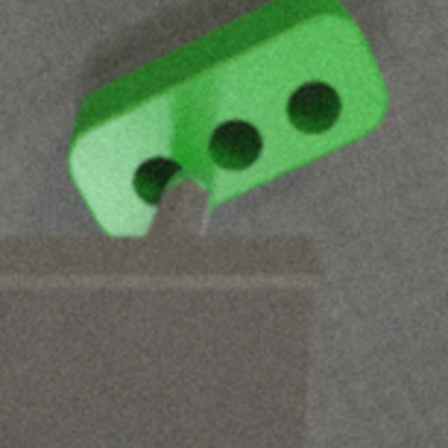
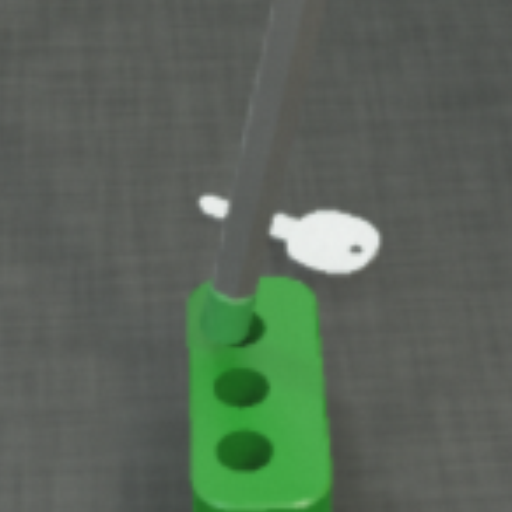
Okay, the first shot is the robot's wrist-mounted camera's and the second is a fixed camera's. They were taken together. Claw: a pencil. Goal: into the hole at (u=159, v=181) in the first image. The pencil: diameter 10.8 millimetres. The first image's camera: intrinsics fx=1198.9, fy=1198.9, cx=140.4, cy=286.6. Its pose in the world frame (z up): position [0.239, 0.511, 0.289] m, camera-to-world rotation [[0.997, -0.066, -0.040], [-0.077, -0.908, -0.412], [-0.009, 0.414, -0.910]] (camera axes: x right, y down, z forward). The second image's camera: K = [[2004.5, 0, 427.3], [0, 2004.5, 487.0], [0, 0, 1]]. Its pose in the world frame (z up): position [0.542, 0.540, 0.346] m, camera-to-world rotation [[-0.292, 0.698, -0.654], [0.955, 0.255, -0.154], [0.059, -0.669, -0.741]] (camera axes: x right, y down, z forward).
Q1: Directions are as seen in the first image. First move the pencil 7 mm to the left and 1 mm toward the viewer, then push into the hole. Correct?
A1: Not yet. Tilt the pencil's tail end 5° to the right and 9° away from the viewer, pivoting on its leading end. Then make that move, and slide it straight in.
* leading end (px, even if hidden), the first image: (191, 190)
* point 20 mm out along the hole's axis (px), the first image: (159, 213)
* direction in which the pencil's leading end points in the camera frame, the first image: [0.11, -0.26, 0.96]
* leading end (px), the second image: (223, 330)
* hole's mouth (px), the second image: (238, 327)
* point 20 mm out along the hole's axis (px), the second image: (237, 261)
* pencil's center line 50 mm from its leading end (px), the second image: (264, 152)
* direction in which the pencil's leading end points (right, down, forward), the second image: [-0.24, 0.67, 0.70]
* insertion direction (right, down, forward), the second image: [-0.06, 0.67, 0.74]
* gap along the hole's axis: 5 mm
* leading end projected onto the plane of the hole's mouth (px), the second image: (223, 347)
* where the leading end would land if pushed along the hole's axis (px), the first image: (190, 183)

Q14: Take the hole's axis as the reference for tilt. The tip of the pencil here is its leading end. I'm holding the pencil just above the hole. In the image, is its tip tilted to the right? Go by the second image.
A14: No

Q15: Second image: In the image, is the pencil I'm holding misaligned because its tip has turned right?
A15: No

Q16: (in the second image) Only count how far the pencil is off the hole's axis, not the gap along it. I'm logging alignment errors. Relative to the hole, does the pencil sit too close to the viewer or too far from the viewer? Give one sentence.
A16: It sits too close to the viewer.

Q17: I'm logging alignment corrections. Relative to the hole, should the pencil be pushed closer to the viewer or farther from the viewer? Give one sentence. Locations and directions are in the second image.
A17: It should be pushed farther from the viewer.
